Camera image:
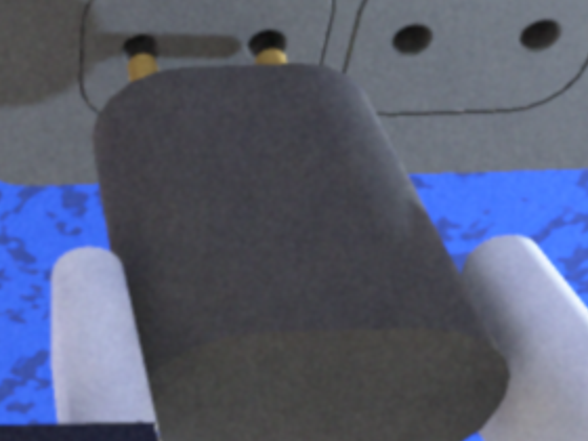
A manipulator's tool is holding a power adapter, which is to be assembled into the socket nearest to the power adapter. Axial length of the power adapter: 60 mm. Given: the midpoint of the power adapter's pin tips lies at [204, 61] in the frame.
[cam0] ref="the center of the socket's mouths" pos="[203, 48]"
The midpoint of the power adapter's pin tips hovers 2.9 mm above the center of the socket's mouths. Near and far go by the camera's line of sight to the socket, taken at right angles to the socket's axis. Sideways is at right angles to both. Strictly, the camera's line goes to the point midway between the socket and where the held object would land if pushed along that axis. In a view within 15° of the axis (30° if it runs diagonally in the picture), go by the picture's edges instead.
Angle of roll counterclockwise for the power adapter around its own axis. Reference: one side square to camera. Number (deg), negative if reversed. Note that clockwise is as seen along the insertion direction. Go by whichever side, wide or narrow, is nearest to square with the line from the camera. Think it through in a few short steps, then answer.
Across its tip, its midline runs from [127, 64] to [282, 58]
Square to the camera, that would run from [130, 85] to [282, 36]
So it's rolled about 21° clockwise
Answer: -21

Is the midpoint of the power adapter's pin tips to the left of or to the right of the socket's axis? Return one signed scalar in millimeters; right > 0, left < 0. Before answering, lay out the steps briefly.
Tip at [204, 61], socket at [203, 48]
Gap along the axis ≈ 2.9 mm
Pushed straight in, it lands at [200, 49]
Its miss has a component of 2.6 px left
Scale that way ≈ 6.77 px/mm
Offset = 2.6 / 6.77 = 0.4 mm
Answer: -0.4

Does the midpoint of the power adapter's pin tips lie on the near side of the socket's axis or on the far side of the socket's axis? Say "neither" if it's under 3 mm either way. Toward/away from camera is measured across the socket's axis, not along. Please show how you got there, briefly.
Tip at [204, 61], socket at [203, 48]
Gap along the axis ≈ 2.9 mm
Pushed straight in, it lands at [200, 49]
Its miss has a component of 1.2 px to the far side
Scale that way ≈ 5.12 px/mm
Offset = 1.2 / 5.12 = 0.2 mm
Answer: neither

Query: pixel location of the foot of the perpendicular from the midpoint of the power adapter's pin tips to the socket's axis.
[206, 59]
